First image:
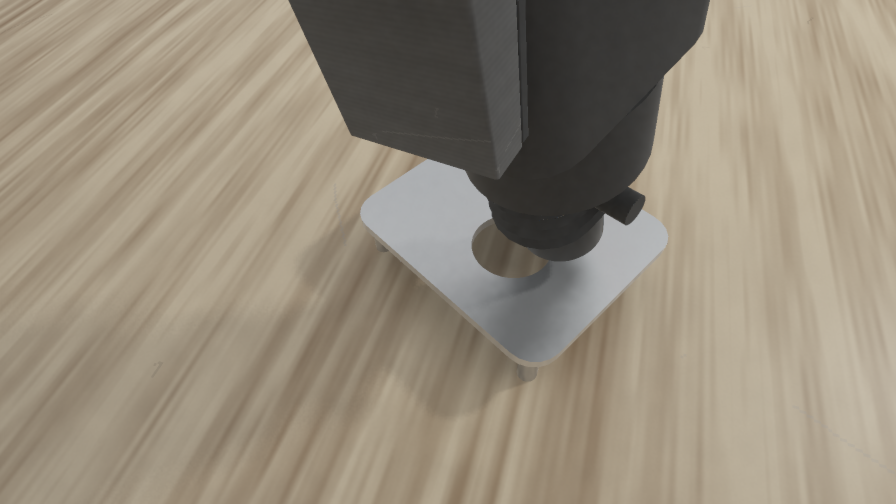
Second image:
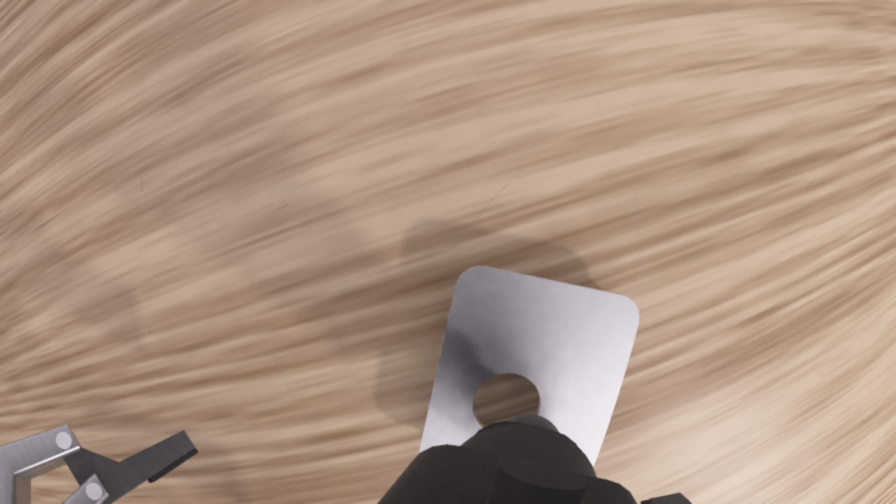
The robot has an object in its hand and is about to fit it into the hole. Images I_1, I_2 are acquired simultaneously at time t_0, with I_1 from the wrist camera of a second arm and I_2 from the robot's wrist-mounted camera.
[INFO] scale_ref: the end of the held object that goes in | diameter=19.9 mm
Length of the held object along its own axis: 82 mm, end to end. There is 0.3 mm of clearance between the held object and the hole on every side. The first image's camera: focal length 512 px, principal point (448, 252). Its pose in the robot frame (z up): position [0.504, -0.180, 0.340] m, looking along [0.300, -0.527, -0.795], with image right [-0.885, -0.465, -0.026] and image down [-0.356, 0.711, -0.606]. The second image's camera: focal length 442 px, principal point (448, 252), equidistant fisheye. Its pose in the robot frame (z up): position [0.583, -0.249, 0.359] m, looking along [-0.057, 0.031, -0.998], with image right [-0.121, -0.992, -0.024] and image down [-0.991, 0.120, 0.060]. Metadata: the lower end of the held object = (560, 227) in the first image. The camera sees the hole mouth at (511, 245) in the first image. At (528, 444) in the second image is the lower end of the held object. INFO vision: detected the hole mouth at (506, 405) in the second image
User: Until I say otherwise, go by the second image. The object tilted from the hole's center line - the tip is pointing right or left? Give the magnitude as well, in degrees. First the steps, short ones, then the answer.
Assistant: Tip at (528, 444)
30 mm back along its center line: (519, 492)
If it were straight, that would be at (546, 503)
The difference has a component of 22.8 px left
At about 4.41 px/mm, that's 22.8 / 4.41 = 5.2 mm
Its rear end leans asin(5.2 / 30) = 10° that way, so its tip points right
Answer: 10° right

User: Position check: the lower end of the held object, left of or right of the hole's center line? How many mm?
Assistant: 2.8 mm right

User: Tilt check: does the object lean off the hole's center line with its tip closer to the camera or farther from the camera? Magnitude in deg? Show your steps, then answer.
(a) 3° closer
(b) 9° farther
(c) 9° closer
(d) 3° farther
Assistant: Tip at (528, 444)
30 mm back along its center line: (519, 492)
If it were straight, that would be at (546, 503)
The difference has a component of 16.0 px closer to the camera
At about 3.34 px/mm, that's 16.0 / 3.34 = 4.8 mm
Its rear end leans asin(4.8 / 30) = 9° that way, so its tip points farther from the camera
Answer: b

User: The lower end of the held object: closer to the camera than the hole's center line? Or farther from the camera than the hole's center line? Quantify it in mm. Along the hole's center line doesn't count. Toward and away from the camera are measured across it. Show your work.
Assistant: The second image: tip at (528, 444), hole at (506, 405)
The first image: tip at (560, 227), hole at (511, 245)
Let g be the gap along the axis, d the offset away from the second image's camera, and s the offset to the right in the second image
s ≈ 2.8 mm
In the second image it looks 13.0 mm out along the axis: 0.41 g + 0.91 d - 0.02 s = 13.0
In the first image it looks 5.6 mm out along the axis: 0.62 g - 0.11 d + 0.78 s = 5.6
Solving: g = 7.5 mm, d = 11.0 mm
Answer: 11.0 mm farther

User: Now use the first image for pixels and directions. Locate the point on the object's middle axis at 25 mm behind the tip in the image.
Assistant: (555, 161)

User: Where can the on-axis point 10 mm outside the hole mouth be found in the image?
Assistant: (514, 219)

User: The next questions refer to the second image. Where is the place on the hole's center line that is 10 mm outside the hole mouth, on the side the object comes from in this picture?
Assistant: (510, 419)

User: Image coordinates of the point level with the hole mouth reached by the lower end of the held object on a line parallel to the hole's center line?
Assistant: (524, 433)

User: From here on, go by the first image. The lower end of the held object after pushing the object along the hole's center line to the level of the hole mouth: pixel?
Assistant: (556, 246)

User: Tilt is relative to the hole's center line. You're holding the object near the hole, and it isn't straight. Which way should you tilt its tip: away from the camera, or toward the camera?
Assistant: toward

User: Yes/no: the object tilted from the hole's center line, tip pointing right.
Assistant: yes

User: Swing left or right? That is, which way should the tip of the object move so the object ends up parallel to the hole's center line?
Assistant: left
